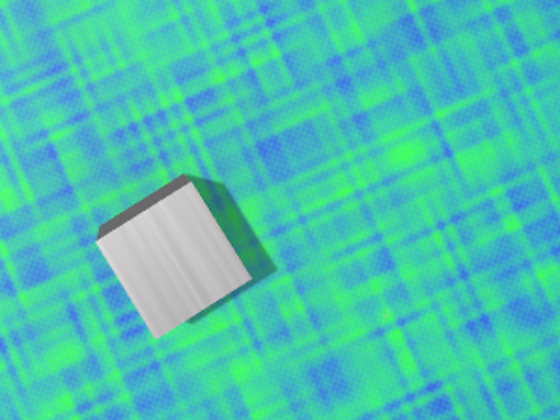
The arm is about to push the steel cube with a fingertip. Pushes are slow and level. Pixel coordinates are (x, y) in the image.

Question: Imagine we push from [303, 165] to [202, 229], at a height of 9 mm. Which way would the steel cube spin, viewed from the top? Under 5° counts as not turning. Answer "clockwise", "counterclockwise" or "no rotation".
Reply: no rotation
